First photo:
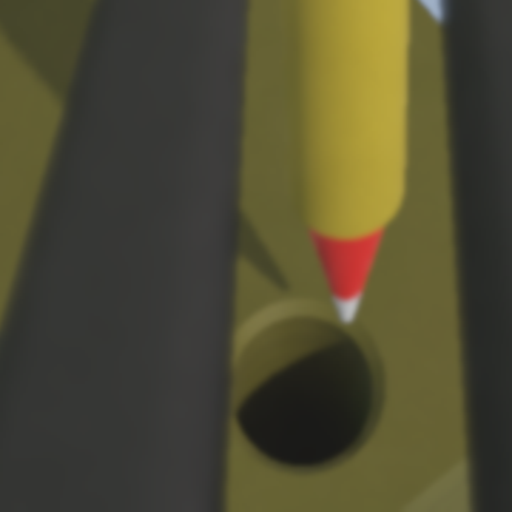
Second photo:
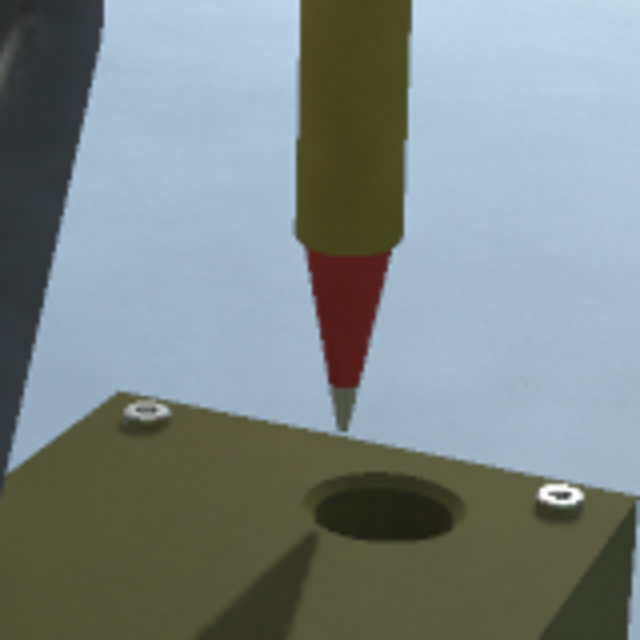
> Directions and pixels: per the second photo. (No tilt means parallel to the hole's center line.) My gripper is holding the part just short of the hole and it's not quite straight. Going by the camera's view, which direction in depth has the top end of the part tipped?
Toward the camera
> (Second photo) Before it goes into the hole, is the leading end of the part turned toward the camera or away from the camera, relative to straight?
away
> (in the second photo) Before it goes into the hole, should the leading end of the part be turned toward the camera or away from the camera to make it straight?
toward
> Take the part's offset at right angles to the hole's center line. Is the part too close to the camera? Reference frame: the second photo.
No.
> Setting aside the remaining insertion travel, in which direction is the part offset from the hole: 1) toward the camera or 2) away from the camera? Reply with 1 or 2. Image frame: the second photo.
2
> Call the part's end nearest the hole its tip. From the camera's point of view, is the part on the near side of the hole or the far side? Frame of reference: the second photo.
The far side.
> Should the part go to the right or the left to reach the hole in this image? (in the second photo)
The right
